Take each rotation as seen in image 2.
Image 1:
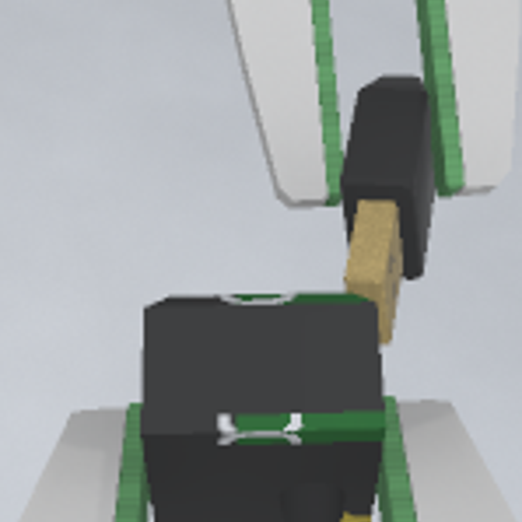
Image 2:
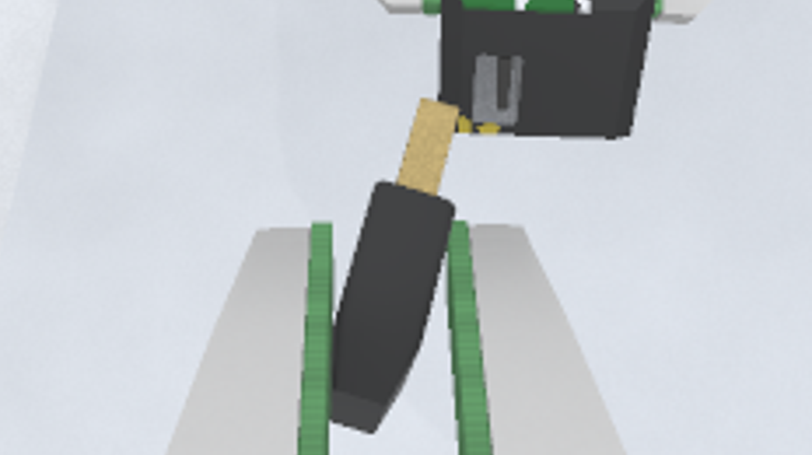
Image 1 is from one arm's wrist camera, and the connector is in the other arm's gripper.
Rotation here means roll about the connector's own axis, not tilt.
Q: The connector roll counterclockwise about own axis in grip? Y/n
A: No
